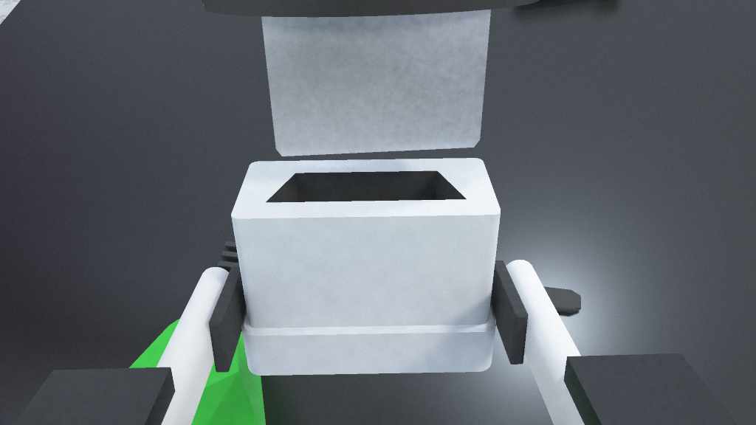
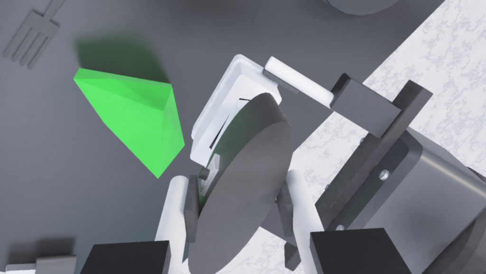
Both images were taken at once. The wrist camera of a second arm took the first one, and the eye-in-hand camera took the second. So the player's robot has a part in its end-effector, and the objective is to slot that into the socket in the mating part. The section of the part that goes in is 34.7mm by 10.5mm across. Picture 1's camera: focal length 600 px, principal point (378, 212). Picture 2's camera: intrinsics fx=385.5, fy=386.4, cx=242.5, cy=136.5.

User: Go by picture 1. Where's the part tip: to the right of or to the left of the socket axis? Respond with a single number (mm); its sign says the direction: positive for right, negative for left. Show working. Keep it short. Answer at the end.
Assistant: Tip at (376, 139), socket at (366, 185)
Gap along the axis ≈ 8.5 mm
Pushed straight in, it lands at (377, 181)
Its miss has a component of 11.0 px right
Scale that way ≈ 5.41 px/mm
Offset = 11.0 / 5.41 = 2.0 mm
Final answer: 2.0

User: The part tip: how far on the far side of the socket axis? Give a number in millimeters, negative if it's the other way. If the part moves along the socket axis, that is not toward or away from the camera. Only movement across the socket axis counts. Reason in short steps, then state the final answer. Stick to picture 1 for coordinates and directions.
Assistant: Picture 1: tip at (376, 139), socket at (366, 185)
Picture 2: tip at (234, 131), socket at (234, 129)
Let g be the gap along the axis, d the offset away from picture 1's camera, and s the offset to the right in picture 1
s ≈ 2.0 mm
In picture 1 it looks 8.2 mm out along the axis: 0.87 g + 0.48 d - 0.01 s = 8.2
In picture 2 it looks -0.2 mm across the axis (right is positive): -0.84 d + 0.54 s = -0.2
Solving: g = 8.6 mm, d = 1.5 mm
Final answer: 1.5

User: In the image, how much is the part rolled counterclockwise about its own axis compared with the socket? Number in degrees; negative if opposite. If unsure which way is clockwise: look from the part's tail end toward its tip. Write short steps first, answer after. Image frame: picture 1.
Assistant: Across its tip, its midline runs from (287, 143) to (464, 135)
Matched to the socket, that would run from (287, 141) to (465, 138)
So it's rolled about 4° counterclockwise
Final answer: 4

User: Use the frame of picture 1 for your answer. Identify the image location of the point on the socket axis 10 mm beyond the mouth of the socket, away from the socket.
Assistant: (365, 135)

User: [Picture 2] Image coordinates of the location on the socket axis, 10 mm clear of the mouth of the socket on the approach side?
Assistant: (235, 138)

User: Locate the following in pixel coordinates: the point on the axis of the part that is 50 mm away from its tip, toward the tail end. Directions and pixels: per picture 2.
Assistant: (236, 193)

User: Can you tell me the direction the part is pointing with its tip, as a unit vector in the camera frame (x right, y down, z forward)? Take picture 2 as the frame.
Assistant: [-0.04, -0.40, 0.92]

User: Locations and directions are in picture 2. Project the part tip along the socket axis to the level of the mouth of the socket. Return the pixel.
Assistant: (233, 123)
